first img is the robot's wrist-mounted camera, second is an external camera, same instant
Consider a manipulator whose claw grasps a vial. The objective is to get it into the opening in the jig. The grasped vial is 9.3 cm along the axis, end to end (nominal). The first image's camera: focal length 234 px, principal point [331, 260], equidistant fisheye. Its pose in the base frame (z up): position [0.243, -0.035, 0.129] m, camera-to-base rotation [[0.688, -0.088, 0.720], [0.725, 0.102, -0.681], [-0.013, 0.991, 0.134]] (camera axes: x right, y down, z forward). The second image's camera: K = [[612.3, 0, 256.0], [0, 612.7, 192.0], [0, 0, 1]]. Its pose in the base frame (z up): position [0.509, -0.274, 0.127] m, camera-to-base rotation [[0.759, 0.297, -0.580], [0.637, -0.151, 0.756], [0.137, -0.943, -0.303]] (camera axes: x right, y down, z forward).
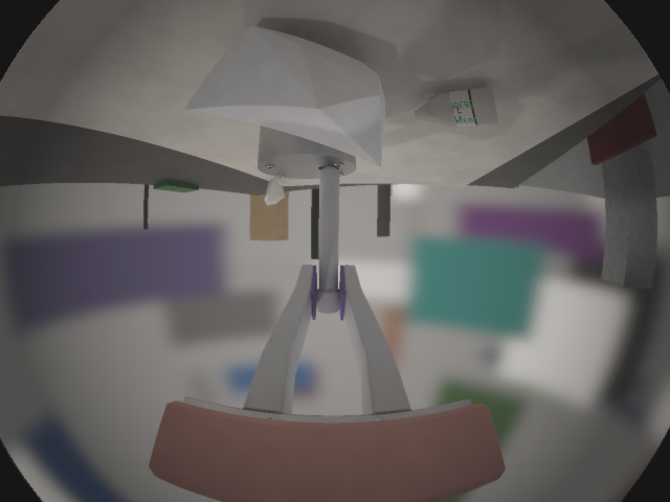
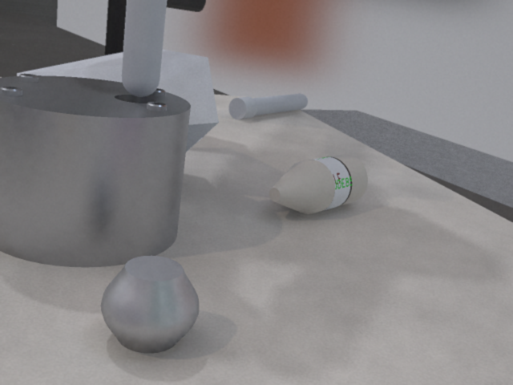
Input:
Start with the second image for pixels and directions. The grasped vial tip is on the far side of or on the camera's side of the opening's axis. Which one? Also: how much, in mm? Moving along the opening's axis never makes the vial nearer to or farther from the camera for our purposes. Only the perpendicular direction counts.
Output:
5.1 mm to the far side

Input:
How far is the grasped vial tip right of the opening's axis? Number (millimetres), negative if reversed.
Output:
1.1
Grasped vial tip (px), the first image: [329, 166]
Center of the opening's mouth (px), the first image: [328, 168]
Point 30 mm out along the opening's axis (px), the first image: [328, 212]
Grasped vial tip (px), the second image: [139, 96]
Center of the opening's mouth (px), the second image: [135, 99]
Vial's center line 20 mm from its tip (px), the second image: [144, 35]
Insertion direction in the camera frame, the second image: [-0.14, 0.94, 0.30]
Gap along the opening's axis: 0.2 mm
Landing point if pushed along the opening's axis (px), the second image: [139, 96]
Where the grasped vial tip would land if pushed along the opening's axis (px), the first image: [329, 166]

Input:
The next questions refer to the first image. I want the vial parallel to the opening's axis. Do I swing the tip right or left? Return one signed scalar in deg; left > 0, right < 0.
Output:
0

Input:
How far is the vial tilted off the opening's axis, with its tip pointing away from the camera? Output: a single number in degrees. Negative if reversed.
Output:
0
